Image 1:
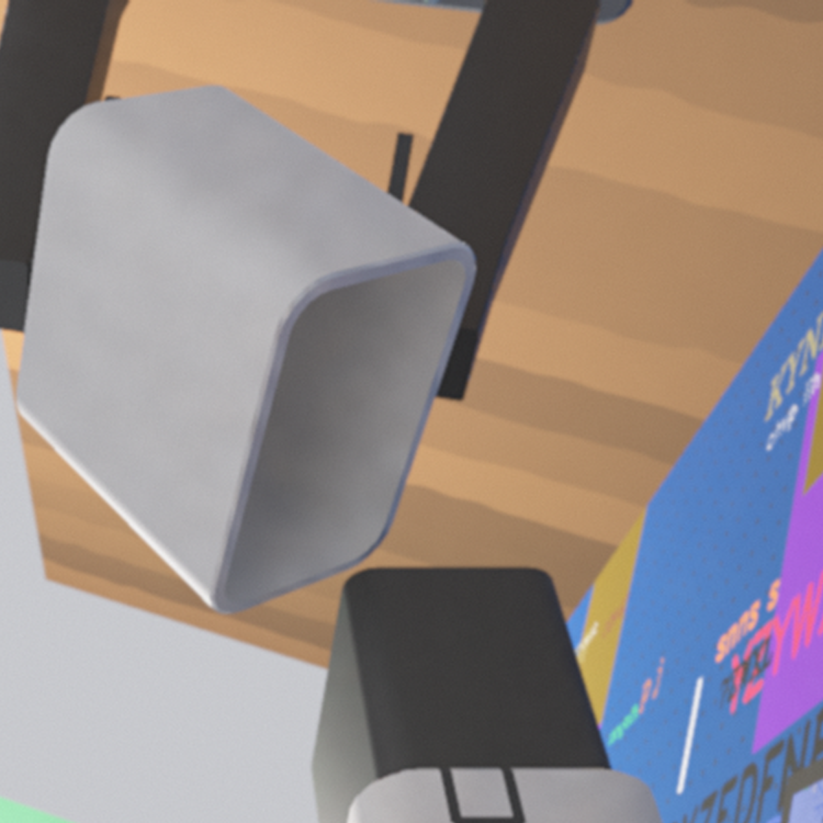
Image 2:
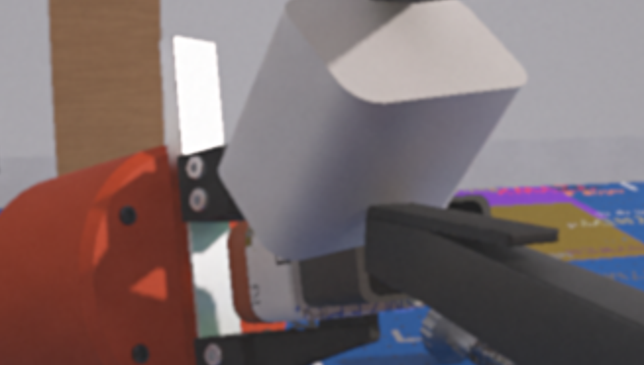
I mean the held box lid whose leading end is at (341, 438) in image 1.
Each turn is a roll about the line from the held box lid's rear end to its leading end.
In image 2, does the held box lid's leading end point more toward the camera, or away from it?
away
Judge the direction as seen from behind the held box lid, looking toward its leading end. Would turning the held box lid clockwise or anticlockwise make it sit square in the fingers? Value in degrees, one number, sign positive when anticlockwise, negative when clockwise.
-9
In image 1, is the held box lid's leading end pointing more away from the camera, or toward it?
toward
